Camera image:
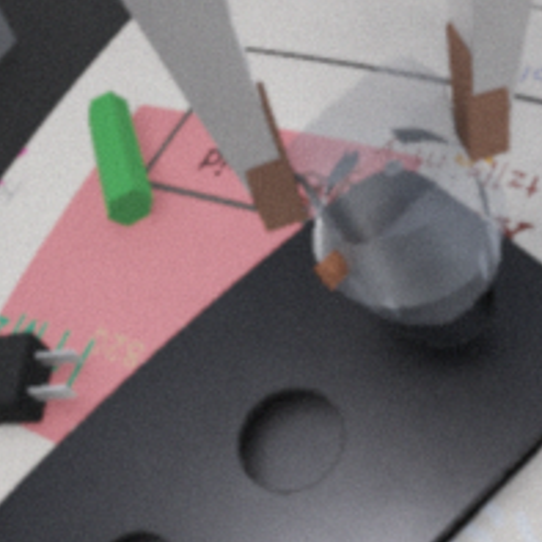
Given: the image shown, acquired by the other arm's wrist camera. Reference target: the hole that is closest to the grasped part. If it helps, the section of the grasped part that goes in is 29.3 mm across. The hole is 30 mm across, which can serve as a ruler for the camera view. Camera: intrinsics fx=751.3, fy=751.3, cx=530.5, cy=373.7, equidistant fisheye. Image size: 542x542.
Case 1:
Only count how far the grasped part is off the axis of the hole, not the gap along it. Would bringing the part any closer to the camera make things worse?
Yes
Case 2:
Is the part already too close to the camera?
Yes
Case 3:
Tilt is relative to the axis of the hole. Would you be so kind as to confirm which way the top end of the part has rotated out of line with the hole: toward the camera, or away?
Toward
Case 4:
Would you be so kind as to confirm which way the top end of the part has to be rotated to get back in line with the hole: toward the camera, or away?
Away
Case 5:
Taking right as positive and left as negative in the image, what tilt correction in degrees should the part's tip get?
-7.8°
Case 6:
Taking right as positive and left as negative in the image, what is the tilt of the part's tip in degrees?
7.8°
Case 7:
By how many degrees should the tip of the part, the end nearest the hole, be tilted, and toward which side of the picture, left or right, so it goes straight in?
7.8° to the left
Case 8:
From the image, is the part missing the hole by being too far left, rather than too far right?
Yes
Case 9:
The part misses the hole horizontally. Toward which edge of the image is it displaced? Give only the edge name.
left
